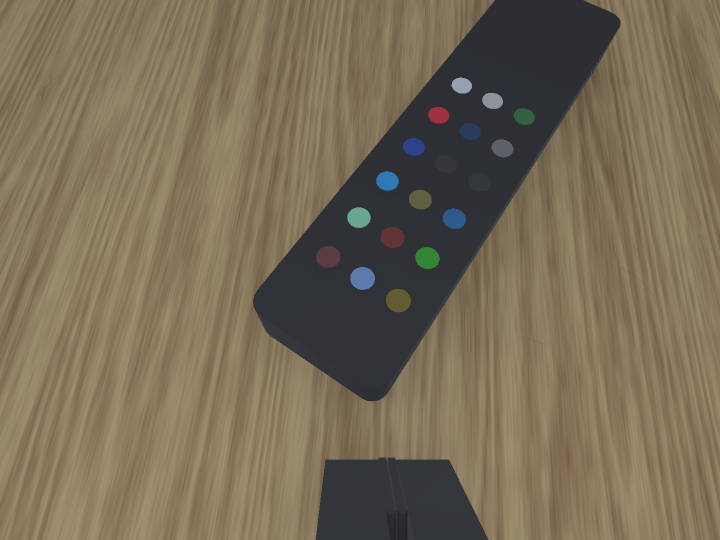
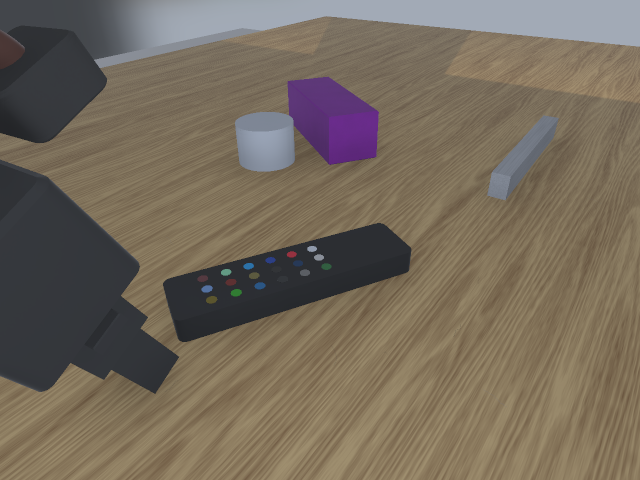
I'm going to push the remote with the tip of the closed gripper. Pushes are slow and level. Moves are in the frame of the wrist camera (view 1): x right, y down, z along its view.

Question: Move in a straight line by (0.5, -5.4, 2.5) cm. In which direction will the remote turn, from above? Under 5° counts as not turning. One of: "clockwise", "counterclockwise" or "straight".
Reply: clockwise

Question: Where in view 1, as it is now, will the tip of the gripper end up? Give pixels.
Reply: (397, 289)

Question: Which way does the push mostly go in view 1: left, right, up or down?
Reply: up

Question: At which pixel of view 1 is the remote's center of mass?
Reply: (458, 156)

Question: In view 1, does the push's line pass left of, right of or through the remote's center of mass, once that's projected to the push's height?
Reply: Left of it
